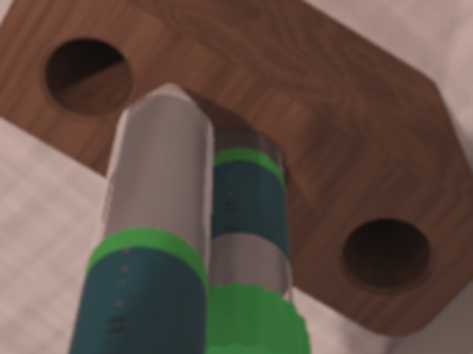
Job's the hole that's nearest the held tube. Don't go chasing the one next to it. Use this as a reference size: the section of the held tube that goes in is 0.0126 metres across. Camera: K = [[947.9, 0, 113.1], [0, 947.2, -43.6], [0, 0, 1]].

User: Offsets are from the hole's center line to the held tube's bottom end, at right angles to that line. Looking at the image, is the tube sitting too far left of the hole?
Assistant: No
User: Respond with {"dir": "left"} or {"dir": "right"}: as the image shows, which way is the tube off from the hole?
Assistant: {"dir": "right"}
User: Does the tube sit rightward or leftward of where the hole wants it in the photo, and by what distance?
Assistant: Rightward, 12 mm
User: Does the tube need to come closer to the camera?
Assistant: No.
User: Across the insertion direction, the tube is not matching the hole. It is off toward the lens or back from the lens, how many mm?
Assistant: Toward the lens, 3 mm.
